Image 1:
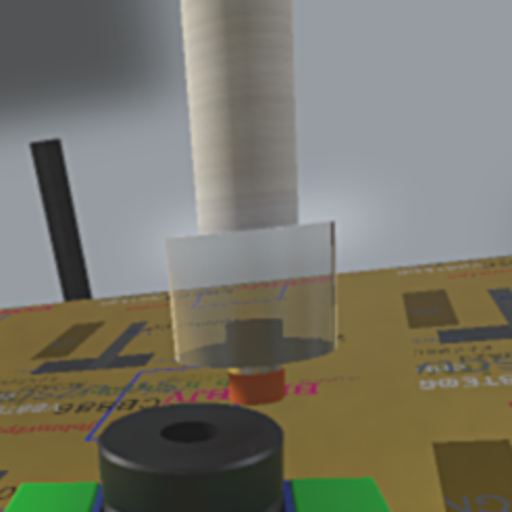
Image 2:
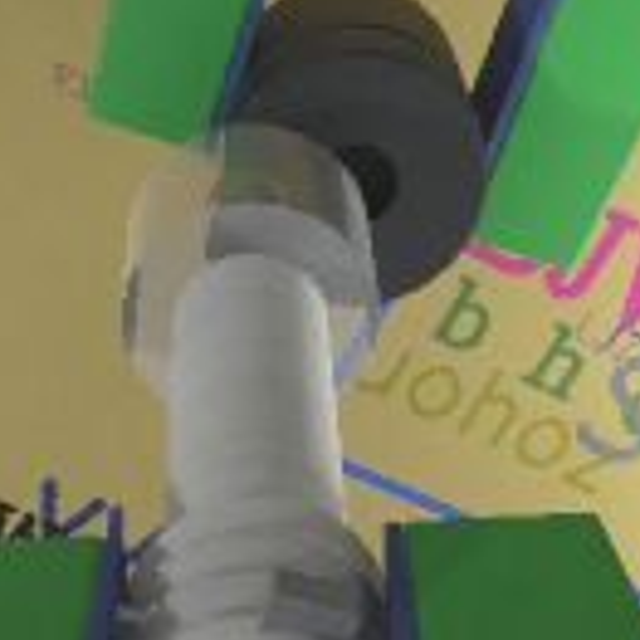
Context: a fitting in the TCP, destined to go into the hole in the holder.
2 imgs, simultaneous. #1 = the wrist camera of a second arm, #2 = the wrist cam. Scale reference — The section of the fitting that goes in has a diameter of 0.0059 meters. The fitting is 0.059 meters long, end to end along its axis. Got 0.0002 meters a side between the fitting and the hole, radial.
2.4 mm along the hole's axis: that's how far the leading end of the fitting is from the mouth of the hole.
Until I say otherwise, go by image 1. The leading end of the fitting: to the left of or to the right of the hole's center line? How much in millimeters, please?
7 mm right
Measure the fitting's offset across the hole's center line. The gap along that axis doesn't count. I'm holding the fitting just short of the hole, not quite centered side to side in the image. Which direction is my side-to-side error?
Rightward.
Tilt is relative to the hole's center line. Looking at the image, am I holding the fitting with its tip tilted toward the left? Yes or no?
No
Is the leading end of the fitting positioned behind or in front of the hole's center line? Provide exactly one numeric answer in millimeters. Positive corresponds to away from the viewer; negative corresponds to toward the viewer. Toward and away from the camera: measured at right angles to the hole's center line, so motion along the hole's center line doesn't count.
3
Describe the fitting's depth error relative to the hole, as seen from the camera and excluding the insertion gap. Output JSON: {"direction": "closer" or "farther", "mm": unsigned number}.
{"direction": "farther", "mm": 3}
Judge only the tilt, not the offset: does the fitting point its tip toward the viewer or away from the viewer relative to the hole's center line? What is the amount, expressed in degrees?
5° toward
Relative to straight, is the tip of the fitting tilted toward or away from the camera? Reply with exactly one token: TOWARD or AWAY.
TOWARD
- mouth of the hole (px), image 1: (190, 431)
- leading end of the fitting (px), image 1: (257, 398)
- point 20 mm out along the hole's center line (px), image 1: (182, 231)
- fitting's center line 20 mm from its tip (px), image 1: (246, 198)
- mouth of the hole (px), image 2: (355, 185)
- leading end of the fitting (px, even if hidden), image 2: (247, 204)
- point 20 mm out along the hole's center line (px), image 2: (368, 291)
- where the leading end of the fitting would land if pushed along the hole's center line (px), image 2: (248, 193)
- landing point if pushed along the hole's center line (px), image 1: (257, 419)
